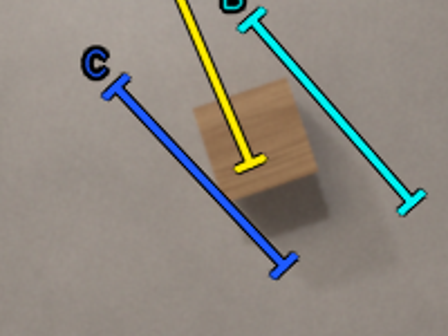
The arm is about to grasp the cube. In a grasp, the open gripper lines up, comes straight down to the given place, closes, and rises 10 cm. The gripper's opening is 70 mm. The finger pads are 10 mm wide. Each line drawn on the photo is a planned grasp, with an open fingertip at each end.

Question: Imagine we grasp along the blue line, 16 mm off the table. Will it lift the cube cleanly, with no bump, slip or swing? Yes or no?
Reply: No
